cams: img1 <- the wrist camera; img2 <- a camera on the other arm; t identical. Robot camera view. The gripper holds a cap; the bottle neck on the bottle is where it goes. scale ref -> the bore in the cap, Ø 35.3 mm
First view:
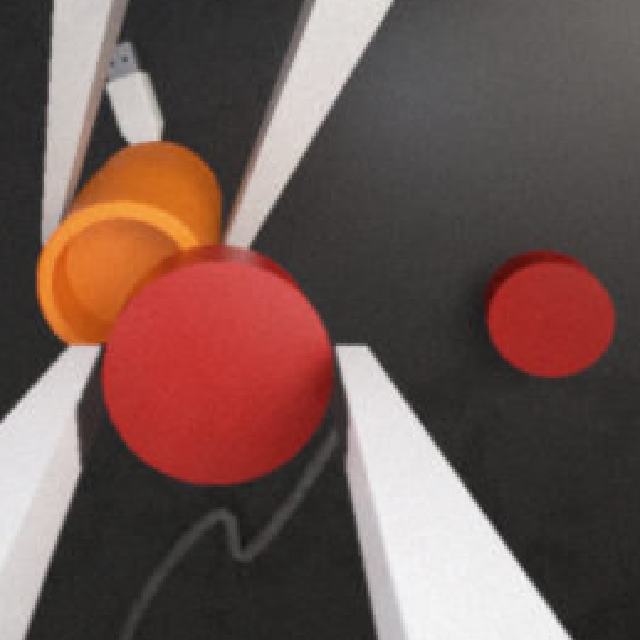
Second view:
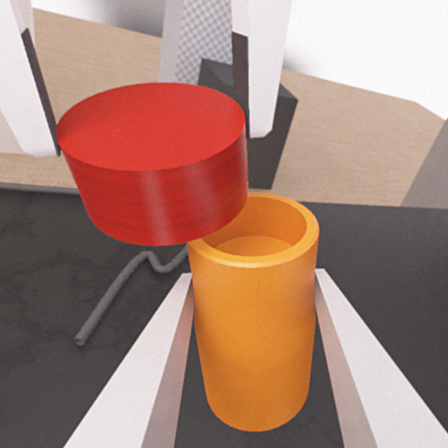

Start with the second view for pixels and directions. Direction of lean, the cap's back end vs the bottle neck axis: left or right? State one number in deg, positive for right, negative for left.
-1

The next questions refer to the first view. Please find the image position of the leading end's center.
[215, 342]

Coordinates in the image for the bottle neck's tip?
[123, 287]

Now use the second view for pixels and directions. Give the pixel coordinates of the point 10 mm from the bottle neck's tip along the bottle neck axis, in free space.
[251, 189]

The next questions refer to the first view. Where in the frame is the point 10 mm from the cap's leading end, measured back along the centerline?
[217, 358]

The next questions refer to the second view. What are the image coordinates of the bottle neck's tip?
[253, 223]

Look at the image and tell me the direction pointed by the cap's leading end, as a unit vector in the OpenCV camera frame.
[-0.06, 0.69, 0.73]

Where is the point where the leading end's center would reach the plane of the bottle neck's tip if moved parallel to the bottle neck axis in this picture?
[175, 220]

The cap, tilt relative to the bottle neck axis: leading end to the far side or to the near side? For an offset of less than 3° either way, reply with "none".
Far side

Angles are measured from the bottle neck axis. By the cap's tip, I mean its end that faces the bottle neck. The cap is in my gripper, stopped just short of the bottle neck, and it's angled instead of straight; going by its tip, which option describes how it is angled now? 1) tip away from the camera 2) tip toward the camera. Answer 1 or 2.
1

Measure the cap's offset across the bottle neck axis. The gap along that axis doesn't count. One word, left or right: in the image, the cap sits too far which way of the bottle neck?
left

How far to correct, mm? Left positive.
-19.8 mm

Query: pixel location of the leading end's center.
[170, 192]

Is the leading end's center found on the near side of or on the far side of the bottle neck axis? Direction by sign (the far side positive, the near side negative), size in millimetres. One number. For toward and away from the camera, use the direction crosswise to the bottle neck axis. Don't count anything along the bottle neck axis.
+4.5

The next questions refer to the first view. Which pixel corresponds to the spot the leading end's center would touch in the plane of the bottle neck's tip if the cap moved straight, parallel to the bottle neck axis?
[216, 326]

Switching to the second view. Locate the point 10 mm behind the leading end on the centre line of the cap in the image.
[163, 157]

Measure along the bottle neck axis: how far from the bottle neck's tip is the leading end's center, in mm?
8.1 mm

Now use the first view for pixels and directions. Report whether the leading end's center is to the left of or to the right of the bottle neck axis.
Right

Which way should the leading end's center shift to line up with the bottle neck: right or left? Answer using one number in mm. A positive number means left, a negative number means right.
+19.8
